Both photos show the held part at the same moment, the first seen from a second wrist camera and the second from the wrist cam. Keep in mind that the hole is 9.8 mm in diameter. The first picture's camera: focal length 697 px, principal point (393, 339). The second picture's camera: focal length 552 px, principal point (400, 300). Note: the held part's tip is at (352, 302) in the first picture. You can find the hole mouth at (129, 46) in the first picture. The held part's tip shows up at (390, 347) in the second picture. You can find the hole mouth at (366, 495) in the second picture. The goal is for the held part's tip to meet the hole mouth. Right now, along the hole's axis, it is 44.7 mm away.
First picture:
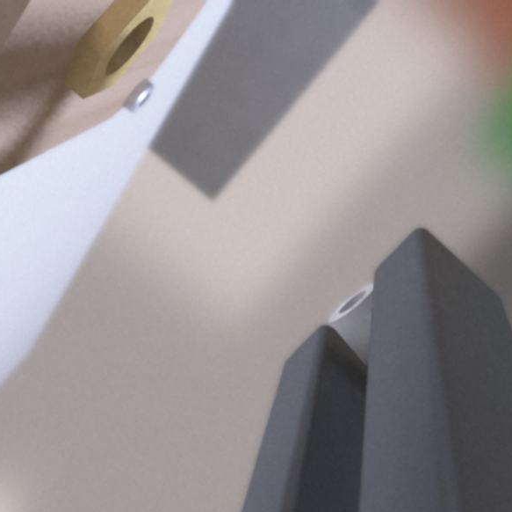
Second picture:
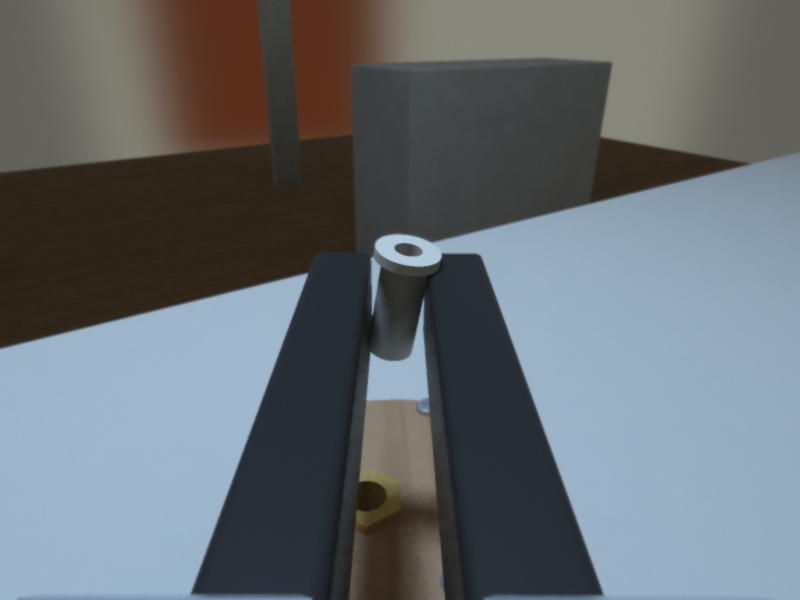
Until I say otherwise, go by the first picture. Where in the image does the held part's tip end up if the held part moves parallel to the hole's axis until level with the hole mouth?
(93, 84)
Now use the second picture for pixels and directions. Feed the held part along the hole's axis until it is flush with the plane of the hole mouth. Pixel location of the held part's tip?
(390, 509)
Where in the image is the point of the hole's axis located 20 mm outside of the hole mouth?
(364, 430)
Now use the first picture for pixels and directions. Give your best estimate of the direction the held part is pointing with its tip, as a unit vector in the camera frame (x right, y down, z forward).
[-0.61, -0.75, -0.26]
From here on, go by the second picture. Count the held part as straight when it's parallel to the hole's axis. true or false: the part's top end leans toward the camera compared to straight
true
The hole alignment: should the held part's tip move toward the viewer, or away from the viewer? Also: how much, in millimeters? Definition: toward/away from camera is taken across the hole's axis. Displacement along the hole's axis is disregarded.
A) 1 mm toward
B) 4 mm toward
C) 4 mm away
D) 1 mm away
C
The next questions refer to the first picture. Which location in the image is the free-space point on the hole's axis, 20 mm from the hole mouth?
(249, 152)
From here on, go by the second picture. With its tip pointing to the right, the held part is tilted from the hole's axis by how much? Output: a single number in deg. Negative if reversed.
-9
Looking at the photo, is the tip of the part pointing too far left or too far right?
It's pointing too far left.
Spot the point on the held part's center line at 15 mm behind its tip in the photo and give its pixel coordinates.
(402, 283)
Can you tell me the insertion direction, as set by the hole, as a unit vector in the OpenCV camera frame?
[-0.01, 0.90, 0.44]
